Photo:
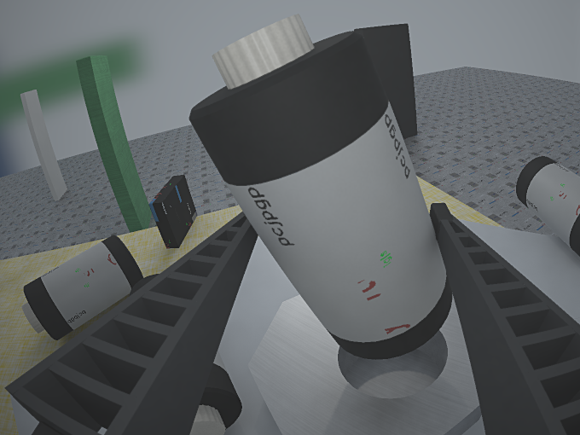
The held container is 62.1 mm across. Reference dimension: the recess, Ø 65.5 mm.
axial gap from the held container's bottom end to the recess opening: 49.5 mm

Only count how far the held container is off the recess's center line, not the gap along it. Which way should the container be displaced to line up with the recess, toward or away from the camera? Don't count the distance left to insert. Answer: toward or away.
away

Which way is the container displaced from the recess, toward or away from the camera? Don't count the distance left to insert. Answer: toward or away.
toward
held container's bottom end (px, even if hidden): (389, 306)
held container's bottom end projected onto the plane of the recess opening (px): (391, 358)

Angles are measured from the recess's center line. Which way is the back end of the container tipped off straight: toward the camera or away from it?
The back end is tipped toward the camera.

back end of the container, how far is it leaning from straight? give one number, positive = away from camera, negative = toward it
-4°
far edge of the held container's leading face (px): (387, 265)
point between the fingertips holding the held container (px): (348, 211)
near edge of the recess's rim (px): (393, 398)

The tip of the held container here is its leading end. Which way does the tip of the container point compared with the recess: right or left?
Right

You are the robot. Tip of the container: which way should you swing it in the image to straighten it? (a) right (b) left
b
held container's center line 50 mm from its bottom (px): (353, 235)
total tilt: 16°
